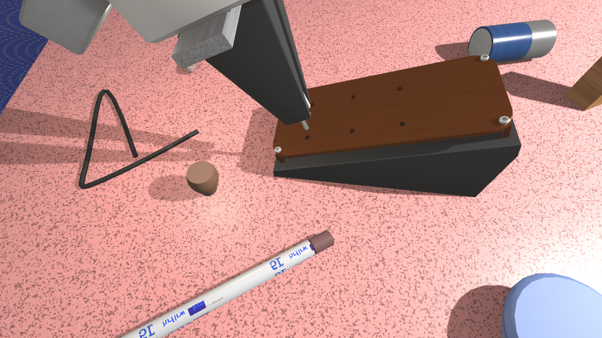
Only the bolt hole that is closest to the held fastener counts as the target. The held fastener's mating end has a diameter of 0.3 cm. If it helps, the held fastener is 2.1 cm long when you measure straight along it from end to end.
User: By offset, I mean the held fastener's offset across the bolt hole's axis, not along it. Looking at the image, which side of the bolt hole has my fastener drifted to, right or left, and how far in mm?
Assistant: Right, 2.7 mm
